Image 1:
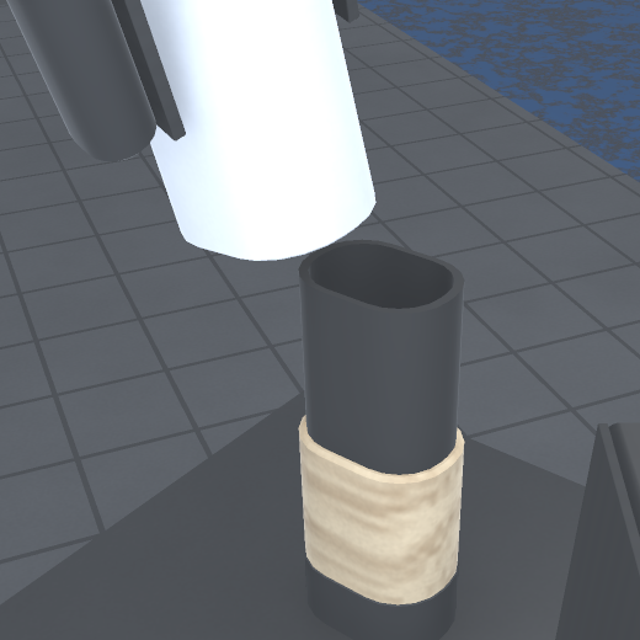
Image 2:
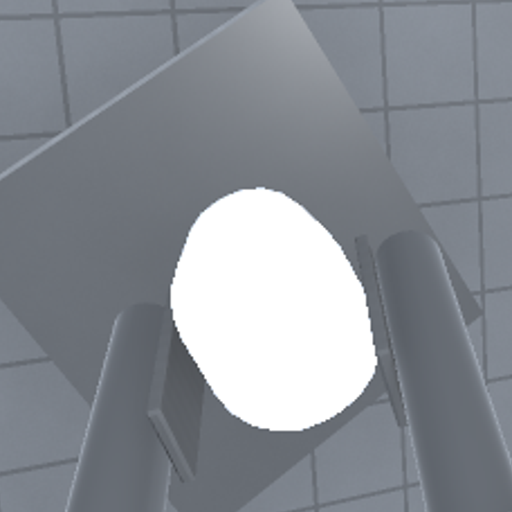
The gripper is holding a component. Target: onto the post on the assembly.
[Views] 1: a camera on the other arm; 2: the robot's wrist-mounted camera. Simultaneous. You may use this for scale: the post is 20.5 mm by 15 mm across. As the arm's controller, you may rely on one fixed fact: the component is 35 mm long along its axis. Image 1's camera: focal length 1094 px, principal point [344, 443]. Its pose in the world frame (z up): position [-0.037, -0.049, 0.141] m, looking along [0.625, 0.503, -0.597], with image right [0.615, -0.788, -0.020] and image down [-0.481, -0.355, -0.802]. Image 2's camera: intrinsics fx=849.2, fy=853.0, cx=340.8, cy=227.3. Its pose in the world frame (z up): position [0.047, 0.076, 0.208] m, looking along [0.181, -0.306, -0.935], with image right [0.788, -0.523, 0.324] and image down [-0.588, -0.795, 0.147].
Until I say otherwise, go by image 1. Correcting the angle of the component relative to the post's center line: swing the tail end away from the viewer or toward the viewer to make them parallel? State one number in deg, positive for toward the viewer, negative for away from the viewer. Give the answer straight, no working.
-1
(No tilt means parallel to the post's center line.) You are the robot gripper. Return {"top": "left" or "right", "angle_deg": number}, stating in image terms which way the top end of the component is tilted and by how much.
{"top": "left", "angle_deg": 11}
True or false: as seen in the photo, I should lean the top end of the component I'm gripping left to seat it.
False
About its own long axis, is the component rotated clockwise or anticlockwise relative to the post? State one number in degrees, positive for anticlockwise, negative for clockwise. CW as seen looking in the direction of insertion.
-5
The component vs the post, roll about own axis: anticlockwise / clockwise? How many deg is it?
Clockwise, 5°
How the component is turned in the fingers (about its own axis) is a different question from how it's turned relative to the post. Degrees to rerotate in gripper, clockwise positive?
+13°
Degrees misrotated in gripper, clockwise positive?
-13°
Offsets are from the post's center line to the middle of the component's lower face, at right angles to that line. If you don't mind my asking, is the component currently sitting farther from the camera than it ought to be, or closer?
farther
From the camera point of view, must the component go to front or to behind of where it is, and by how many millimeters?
To front, 9 mm
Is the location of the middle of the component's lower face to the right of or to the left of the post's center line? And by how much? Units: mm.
Left, 12 mm
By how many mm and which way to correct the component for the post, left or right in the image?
12 mm right
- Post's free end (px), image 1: [380, 274]
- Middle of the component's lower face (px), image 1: [277, 214]
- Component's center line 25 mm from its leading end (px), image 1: [220, 14]
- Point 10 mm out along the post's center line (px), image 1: [380, 197]
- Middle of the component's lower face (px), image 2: [264, 272]
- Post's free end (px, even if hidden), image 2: [313, 339]
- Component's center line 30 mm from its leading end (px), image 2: [275, 312]
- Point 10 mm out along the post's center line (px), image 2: [333, 357]
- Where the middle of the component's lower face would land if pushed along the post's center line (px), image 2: [258, 267]
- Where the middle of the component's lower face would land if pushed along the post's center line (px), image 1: [278, 242]
